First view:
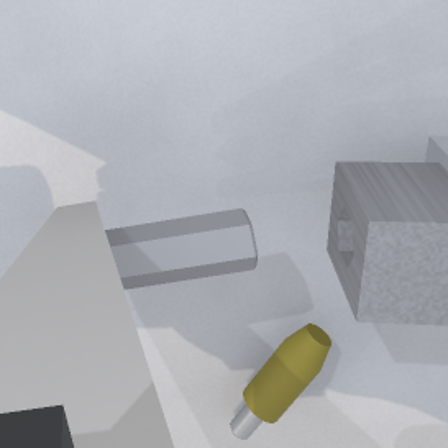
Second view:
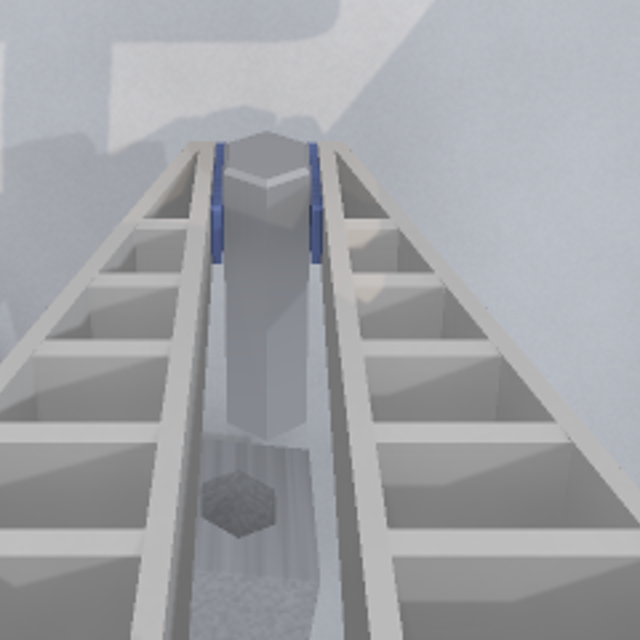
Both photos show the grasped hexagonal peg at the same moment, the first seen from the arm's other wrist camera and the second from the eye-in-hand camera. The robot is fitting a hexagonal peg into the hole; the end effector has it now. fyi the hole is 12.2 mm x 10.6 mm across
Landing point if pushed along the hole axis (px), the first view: (350, 240)
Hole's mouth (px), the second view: (238, 502)
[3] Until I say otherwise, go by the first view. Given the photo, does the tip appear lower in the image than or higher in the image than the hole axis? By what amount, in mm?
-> 1 mm lower
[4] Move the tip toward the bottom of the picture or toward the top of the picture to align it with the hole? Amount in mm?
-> 1 mm up
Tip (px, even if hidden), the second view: (266, 407)
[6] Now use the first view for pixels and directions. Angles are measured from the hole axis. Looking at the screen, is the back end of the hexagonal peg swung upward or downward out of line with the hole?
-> downward
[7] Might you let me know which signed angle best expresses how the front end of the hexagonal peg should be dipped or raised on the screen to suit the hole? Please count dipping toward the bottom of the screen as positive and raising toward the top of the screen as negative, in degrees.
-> +10°
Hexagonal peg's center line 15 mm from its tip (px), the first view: (175, 250)
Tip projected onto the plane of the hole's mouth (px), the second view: (247, 522)
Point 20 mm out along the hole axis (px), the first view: (241, 234)
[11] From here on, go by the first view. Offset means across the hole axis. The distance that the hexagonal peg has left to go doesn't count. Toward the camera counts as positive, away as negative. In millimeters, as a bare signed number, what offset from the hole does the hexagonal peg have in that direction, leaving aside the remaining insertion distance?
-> 3
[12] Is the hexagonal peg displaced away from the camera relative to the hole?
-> No
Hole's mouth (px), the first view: (345, 237)
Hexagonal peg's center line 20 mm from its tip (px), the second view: (266, 286)
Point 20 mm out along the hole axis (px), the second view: (258, 381)
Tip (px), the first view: (251, 238)
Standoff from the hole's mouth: 19 mm
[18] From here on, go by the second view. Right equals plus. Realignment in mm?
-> -2 mm
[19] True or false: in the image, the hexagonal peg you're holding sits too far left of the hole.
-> False
